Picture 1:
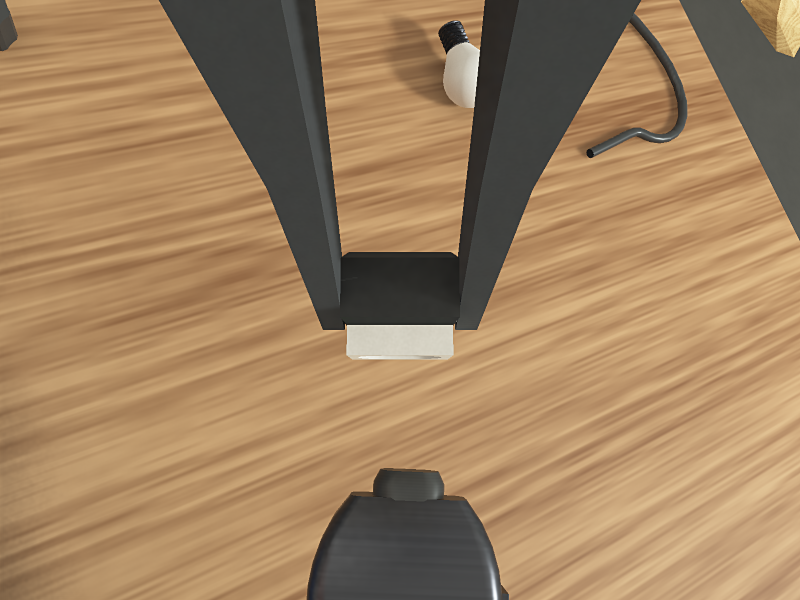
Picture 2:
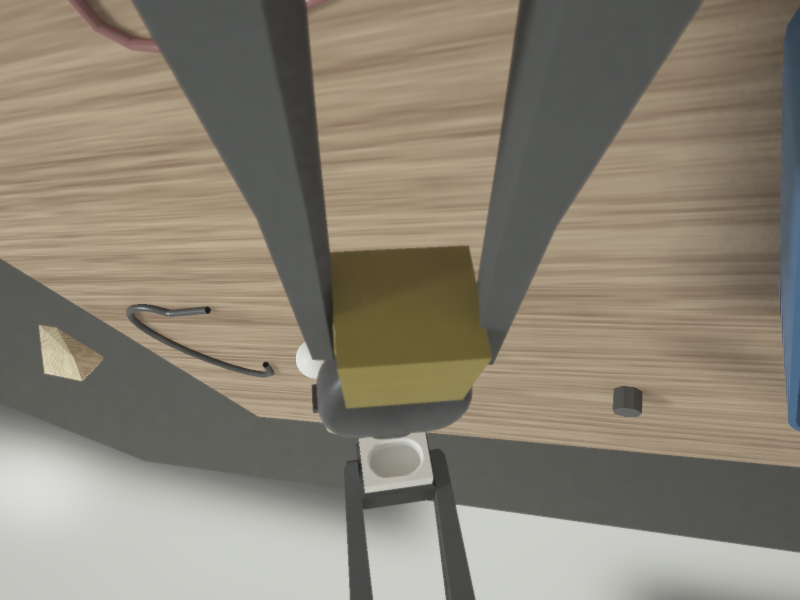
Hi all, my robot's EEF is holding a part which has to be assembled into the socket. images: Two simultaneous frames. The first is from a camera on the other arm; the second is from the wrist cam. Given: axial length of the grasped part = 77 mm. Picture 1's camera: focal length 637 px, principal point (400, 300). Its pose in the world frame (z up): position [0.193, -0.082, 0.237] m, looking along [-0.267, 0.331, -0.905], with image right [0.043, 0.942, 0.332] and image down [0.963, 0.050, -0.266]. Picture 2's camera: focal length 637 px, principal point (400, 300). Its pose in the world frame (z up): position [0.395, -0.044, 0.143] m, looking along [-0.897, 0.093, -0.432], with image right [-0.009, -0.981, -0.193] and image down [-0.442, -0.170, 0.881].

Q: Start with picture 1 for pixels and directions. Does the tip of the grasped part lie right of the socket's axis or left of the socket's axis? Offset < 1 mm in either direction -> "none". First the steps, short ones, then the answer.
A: Tip at (409, 470), socket at (399, 357)
Gap along the axis ≈ 26.5 mm
Pushed straight in, it lands at (409, 357)
Its miss has a component of 9.3 px right
Scale that way ≈ 4.14 px/mm
Offset = 9.3 / 4.14 = 2.2 mm
Final answer: right
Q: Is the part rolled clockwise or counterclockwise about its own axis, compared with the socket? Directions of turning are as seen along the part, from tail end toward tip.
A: clockwise
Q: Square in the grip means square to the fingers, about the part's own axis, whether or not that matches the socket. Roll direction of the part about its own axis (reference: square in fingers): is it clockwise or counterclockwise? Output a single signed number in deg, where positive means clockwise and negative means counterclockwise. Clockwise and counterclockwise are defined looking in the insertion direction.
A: -8
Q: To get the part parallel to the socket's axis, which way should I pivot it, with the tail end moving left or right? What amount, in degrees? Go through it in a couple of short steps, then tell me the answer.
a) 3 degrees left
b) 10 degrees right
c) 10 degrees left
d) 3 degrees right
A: Tip at (409, 470)
20 mm back along its center line: (405, 559)
If it were straight, that would be at (409, 558)
The difference has a component of 4.1 px left
At about 4.32 px/mm, that's 4.1 / 4.32 = 0.9 mm
Its tail end leans asin(0.9 / 20) = 3° that way, so its tip points right
Final answer: d
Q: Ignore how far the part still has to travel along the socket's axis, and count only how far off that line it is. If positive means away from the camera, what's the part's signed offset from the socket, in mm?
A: +1.5 mm
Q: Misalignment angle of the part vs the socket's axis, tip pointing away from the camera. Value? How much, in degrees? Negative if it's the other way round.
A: 2
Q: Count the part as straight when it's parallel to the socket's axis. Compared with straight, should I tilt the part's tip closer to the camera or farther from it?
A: Closer to the camera.
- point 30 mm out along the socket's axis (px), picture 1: (399, 486)
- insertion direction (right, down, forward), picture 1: [0.00, -0.99, 0.15]
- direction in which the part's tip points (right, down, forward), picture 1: [0.05, -0.98, 0.19]
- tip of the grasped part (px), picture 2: (388, 426)
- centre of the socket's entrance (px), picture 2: (395, 457)
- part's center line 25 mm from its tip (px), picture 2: (393, 395)
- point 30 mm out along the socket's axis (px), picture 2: (396, 425)
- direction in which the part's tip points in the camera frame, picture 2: [-0.07, 0.52, 0.85]
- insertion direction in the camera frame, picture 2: [-0.02, 0.55, 0.83]
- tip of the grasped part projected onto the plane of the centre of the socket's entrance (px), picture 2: (388, 454)
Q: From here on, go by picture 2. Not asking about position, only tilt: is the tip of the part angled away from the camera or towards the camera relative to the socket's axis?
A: away
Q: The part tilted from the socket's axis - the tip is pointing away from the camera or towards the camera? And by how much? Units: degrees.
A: 2 degrees away
